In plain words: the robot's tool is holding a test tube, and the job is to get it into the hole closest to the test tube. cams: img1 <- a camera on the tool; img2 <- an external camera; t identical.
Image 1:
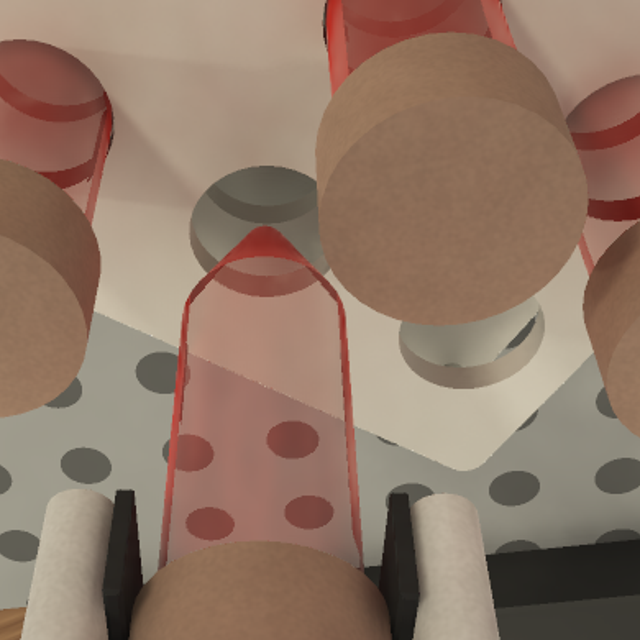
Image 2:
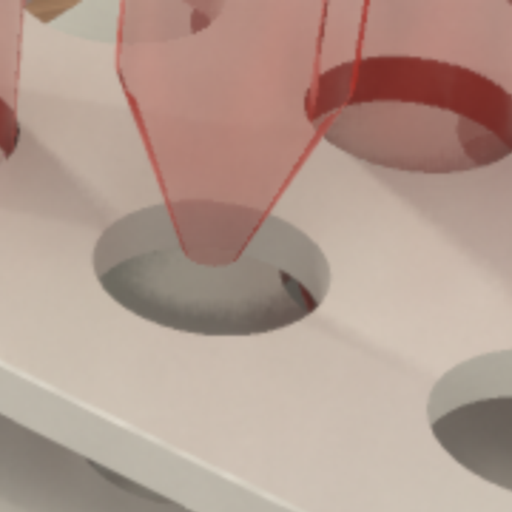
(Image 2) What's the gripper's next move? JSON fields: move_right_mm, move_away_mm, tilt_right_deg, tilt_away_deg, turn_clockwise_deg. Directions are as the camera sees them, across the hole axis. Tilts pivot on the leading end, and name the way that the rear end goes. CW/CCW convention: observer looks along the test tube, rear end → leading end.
{"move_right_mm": 0.2, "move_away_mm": 0.1, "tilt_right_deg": 0, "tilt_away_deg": 0, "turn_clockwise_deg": 0}
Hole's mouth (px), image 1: [266, 234]
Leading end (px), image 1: [264, 241]
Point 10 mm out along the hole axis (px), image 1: [266, 271]
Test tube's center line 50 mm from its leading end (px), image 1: [262, 466]
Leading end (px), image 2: [211, 250]
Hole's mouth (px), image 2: [211, 266]
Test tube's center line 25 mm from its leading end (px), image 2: [239, 33]
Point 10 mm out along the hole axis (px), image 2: [222, 183]
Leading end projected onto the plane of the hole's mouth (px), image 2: [209, 266]
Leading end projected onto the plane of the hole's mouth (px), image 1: [265, 234]
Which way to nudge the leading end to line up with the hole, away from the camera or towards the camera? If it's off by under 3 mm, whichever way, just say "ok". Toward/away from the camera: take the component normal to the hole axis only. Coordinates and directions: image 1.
ok
